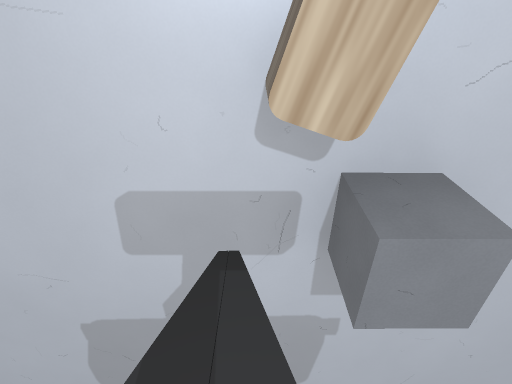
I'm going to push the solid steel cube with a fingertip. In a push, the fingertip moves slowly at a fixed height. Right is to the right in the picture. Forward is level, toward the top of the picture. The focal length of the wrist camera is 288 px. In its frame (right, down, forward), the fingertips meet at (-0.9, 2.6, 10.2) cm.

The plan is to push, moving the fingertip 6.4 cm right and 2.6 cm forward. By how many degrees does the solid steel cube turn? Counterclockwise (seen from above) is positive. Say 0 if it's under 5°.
-38

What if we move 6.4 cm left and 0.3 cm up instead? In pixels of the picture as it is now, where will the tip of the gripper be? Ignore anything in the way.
(42, 272)

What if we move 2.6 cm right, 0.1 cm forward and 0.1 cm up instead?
(305, 265)
